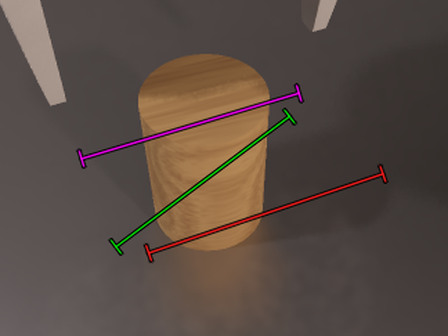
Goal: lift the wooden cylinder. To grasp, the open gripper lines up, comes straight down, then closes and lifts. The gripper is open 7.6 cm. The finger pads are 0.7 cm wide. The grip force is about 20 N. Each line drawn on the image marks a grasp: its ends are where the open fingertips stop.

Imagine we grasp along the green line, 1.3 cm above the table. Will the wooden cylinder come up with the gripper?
Yes
